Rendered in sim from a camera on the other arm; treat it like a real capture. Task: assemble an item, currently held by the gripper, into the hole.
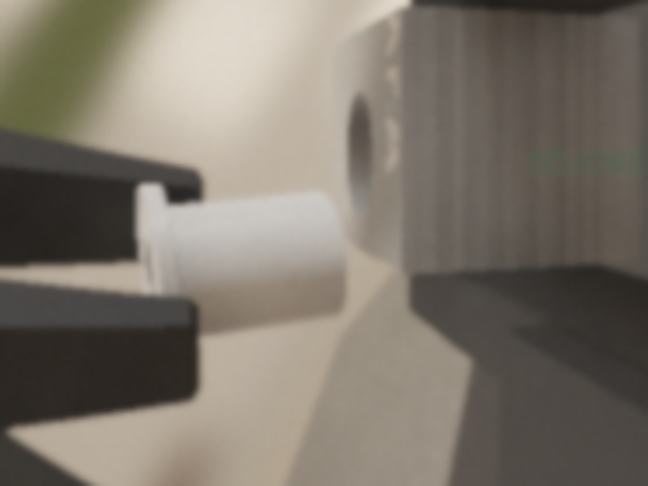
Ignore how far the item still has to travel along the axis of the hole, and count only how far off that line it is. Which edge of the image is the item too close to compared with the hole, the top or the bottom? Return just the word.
bottom

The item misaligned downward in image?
Yes

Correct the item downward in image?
No

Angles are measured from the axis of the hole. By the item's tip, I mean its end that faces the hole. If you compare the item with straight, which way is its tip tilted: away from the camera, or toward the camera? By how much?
Away from the camera, 8 degrees

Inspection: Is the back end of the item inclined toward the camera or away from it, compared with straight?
The back end is inclined 8° toward the camera.

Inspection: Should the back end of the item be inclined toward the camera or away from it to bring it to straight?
The back end should be inclined 8° away from the camera.

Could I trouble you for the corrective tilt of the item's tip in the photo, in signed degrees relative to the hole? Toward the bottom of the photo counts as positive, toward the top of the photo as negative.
+5°

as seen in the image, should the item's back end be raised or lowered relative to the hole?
it should be raised.
